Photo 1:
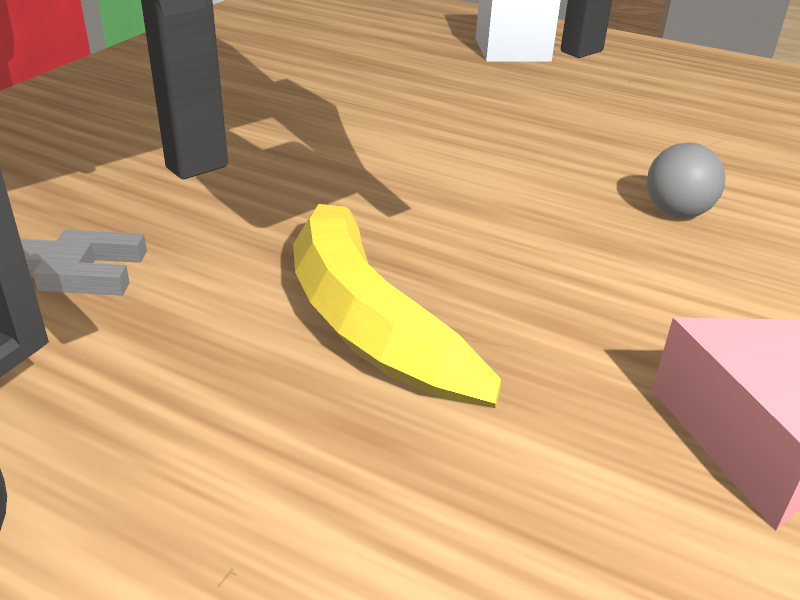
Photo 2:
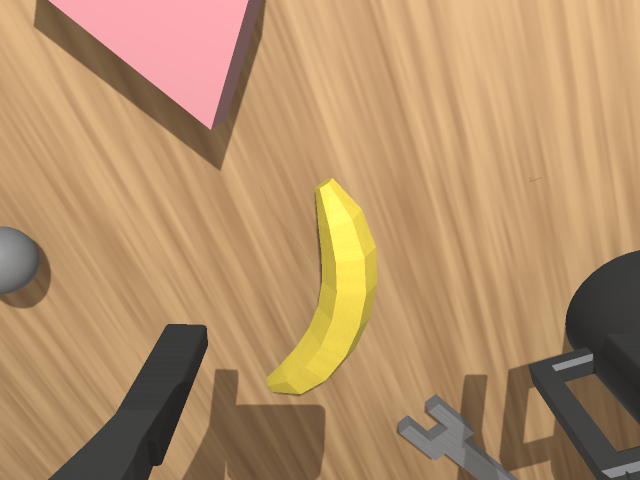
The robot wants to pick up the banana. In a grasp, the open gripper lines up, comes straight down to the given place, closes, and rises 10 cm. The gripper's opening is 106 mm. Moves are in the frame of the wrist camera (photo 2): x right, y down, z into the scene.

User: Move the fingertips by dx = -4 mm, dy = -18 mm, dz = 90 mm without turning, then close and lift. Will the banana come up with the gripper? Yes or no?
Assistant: Yes

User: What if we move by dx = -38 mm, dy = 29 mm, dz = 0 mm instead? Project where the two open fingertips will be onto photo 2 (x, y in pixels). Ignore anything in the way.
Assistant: (67, 443) and (462, 451)

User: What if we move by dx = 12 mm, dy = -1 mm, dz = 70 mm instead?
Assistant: (276, 299) and (525, 304)

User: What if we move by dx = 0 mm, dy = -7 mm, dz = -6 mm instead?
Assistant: (202, 313) and (616, 322)

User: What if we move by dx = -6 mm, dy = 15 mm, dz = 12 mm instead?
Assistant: (197, 378) and (555, 386)

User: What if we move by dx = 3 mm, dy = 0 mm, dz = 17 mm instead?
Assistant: (229, 323) and (575, 331)

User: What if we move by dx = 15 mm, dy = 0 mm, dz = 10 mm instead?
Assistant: (267, 327) and (629, 335)
